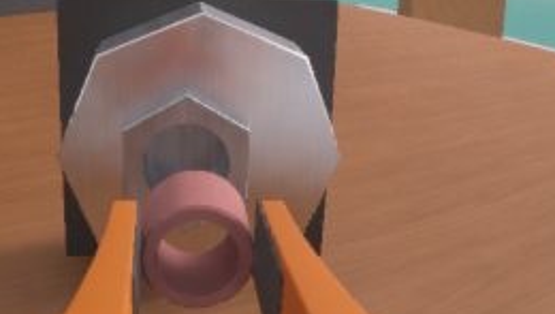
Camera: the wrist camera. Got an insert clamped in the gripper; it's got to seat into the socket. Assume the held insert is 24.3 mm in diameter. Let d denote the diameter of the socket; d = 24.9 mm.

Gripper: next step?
Move the insert 0.001 m left and 0.001 m farther from the camera. Then push it straight in.
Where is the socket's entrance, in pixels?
[186, 165]
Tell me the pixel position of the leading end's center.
[194, 219]
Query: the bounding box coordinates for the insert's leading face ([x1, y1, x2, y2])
[142, 171, 245, 265]
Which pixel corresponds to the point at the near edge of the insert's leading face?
[189, 170]
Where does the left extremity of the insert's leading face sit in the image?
[142, 224]
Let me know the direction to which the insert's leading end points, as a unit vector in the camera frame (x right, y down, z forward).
[0.02, -0.35, 0.93]
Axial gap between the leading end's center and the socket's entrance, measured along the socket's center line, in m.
0.041 m
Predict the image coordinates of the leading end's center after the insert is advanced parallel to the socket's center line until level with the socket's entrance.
[188, 162]
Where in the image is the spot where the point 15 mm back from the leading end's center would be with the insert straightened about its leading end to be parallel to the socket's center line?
[197, 246]
